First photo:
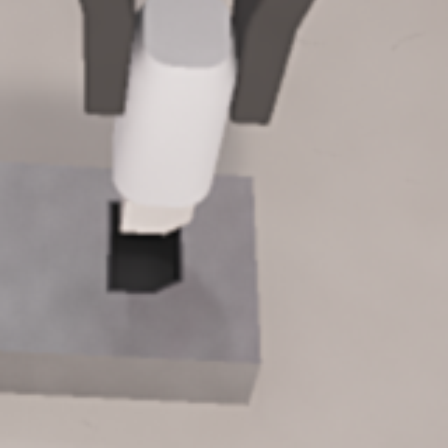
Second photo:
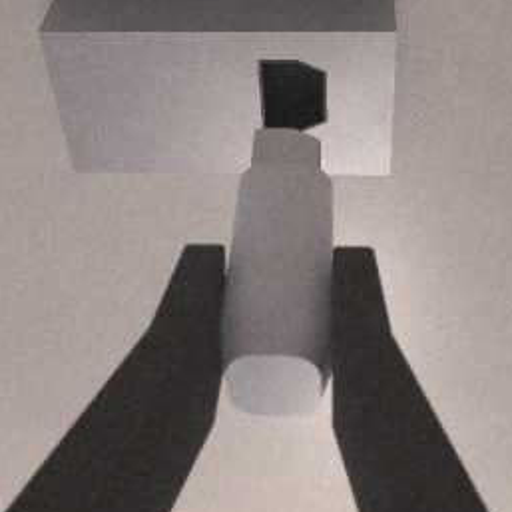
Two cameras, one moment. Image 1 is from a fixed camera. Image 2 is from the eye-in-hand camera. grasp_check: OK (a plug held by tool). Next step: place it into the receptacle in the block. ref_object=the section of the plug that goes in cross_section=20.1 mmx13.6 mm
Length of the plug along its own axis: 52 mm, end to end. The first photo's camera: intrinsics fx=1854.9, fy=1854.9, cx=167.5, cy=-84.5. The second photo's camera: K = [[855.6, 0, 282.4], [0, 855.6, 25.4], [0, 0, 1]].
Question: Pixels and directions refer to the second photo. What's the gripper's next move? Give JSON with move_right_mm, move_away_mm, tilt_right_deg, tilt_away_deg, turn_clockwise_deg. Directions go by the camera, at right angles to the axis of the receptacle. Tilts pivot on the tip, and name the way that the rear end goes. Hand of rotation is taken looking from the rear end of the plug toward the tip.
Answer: {"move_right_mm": 0.0, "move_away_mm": 0.0, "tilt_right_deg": 0, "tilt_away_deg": 0, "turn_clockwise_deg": 0}
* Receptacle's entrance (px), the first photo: (145, 247)
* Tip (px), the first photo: (155, 190)
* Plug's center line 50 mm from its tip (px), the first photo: (185, 36)
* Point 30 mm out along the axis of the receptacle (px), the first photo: (160, 165)
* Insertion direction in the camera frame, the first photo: [-0.11, 0.66, 0.74]
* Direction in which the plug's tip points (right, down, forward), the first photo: [-0.11, 0.66, 0.74]
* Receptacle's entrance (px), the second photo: (293, 97)
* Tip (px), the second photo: (289, 162)
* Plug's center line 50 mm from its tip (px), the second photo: (274, 374)
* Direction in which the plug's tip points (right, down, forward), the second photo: [0.05, -0.59, 0.81]
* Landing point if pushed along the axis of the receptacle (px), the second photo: (293, 97)
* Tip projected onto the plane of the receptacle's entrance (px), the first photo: (144, 247)
